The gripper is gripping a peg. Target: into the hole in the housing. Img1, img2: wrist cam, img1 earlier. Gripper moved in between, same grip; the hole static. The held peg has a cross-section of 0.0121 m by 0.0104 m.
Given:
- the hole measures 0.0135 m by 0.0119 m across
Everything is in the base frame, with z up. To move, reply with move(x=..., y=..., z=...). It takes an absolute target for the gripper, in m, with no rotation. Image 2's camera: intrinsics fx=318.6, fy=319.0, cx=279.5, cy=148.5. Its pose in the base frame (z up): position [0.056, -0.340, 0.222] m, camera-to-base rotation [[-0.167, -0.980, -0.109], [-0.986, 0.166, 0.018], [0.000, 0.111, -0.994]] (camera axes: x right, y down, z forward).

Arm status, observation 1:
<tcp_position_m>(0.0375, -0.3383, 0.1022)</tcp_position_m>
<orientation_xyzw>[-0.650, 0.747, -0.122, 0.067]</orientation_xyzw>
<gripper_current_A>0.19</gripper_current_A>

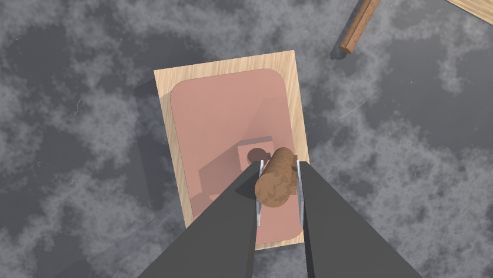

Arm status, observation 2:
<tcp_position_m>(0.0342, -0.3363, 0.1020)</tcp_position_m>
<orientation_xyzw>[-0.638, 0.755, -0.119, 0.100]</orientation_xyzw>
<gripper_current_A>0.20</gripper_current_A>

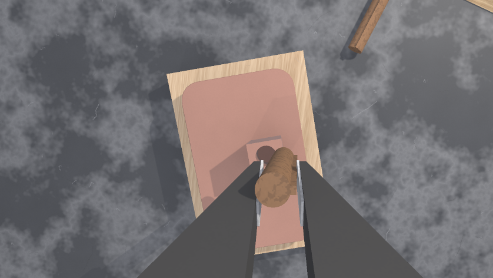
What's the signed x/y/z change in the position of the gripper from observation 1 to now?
(-0.0033, 0.0020, -0.0002)
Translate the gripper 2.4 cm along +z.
move(x=0.0342, y=-0.3363, z=0.1260)
